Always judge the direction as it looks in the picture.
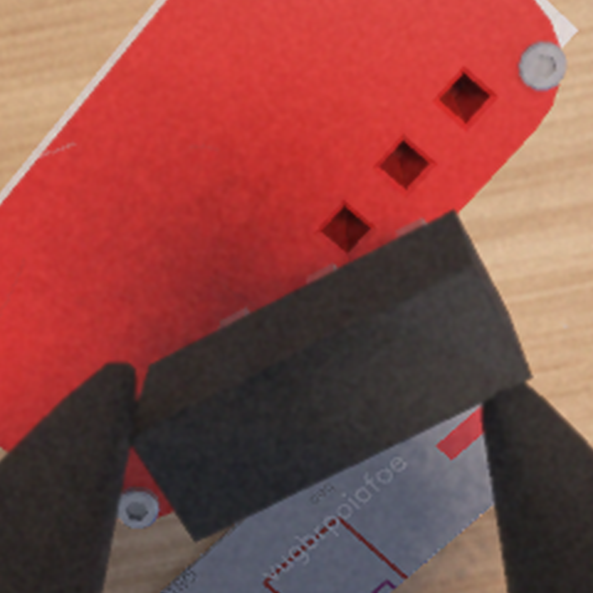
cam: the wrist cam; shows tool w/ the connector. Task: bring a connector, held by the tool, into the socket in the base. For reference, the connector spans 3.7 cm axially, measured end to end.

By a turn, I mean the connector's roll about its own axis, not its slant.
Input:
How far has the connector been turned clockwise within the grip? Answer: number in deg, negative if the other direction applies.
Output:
-30
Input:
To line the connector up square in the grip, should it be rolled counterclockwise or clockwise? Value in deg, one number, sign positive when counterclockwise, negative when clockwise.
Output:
-30
